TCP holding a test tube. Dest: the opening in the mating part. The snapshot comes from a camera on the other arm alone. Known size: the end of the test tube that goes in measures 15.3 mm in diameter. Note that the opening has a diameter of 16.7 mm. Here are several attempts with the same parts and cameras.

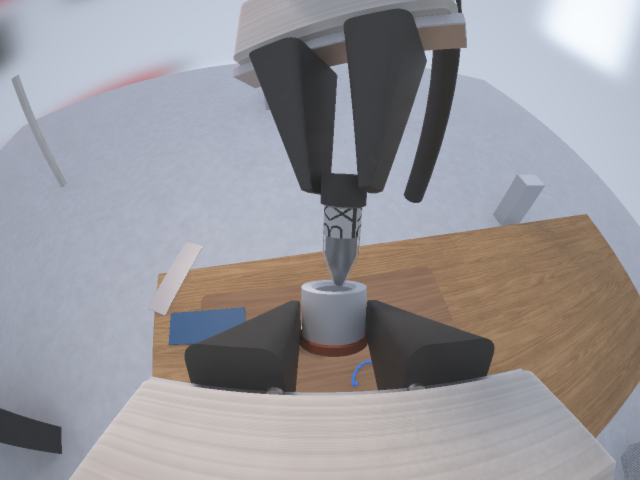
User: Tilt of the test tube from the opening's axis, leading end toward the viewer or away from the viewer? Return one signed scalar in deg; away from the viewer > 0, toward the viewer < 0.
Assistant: +11
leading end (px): (338, 286)

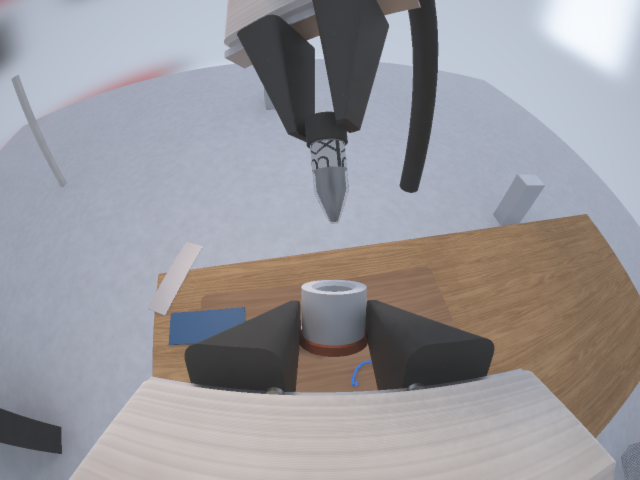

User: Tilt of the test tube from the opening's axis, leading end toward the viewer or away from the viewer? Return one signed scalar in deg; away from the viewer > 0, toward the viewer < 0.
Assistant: -2
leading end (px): (334, 223)

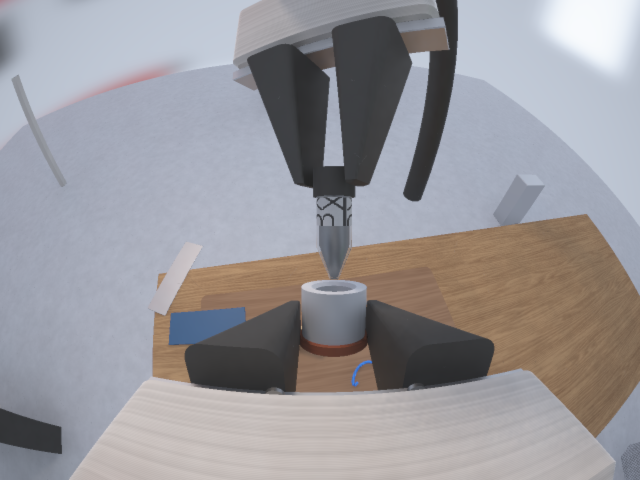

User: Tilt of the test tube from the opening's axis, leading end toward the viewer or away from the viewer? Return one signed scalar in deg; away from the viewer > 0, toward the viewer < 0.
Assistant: 0
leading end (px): (334, 278)

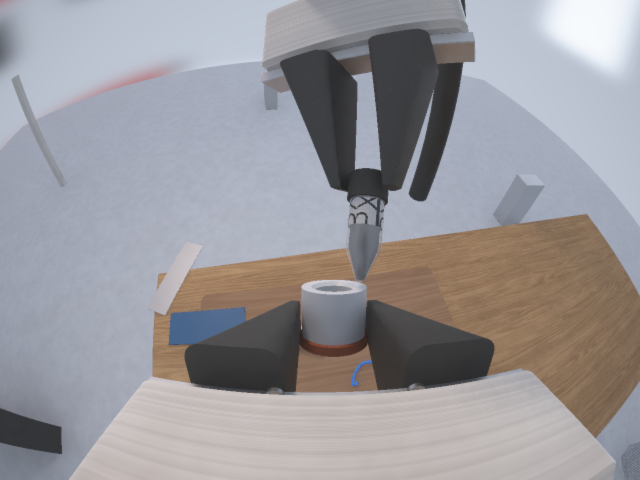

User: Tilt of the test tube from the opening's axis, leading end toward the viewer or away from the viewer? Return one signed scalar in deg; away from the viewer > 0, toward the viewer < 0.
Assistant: -14
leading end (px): (359, 281)

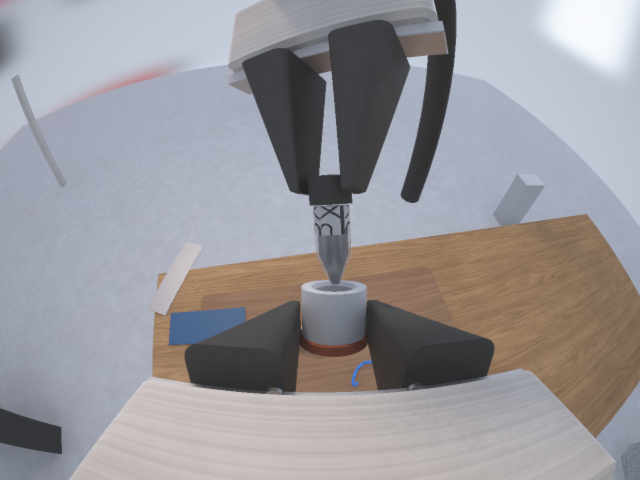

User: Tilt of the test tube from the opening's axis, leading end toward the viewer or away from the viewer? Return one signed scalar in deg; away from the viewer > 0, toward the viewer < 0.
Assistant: +5
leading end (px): (335, 284)

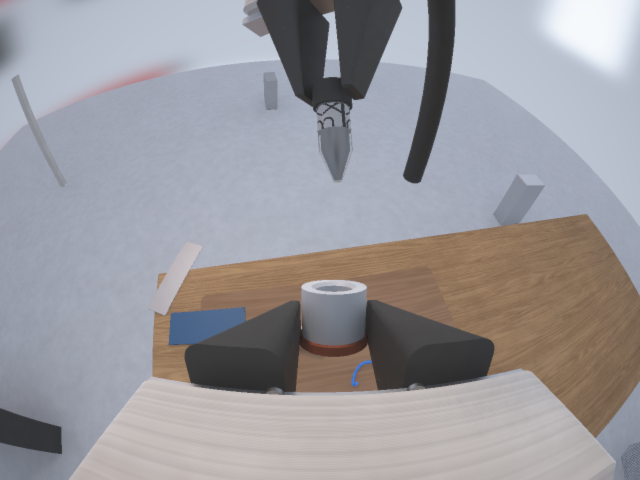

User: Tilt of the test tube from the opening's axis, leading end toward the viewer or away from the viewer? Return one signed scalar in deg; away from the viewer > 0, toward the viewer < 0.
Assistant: -1
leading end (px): (337, 181)

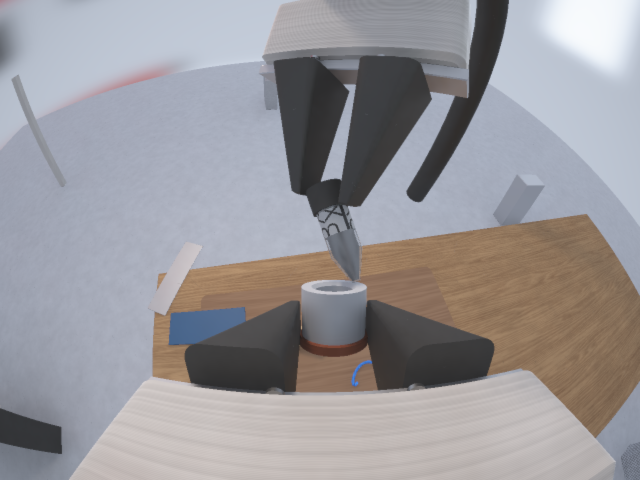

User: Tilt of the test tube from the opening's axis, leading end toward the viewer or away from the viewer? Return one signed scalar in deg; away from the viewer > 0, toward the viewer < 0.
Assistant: -10
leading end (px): (356, 281)
